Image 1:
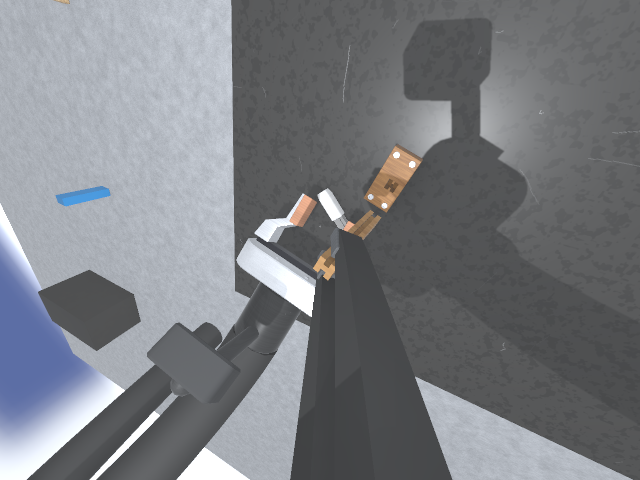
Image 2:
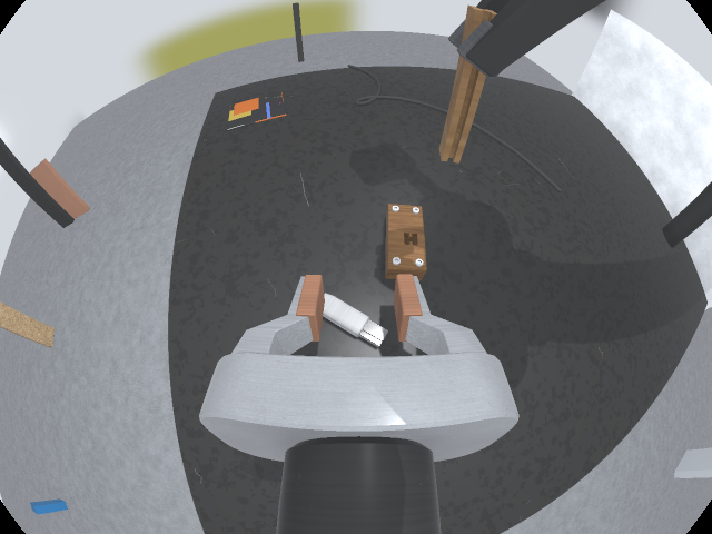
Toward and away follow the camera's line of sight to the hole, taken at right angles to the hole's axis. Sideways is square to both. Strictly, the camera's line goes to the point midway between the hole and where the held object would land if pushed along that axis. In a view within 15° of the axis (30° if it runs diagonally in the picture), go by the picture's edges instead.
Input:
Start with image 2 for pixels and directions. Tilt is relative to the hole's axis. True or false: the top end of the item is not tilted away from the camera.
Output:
True
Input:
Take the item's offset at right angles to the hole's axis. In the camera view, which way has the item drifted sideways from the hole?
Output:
To the right
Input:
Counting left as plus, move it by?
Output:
4.3 mm
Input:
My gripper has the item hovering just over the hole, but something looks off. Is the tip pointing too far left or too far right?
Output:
Too far right.
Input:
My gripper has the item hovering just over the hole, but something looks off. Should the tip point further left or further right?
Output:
Further left.
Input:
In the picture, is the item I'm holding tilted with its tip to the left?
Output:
No
